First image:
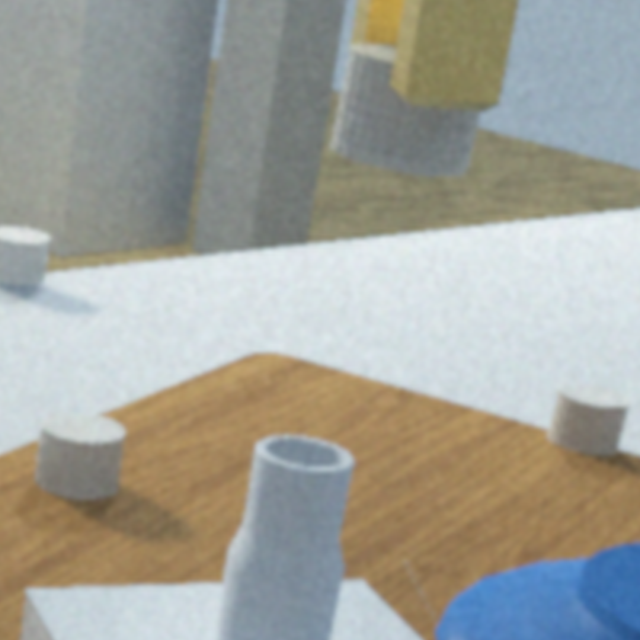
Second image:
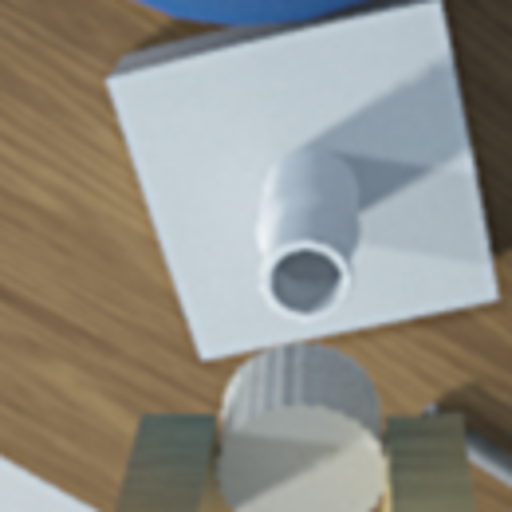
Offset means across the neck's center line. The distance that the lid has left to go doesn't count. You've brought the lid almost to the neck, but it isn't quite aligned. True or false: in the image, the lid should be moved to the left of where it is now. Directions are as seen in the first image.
True
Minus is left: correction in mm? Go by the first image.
-6.2 mm
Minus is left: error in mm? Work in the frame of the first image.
6.2 mm
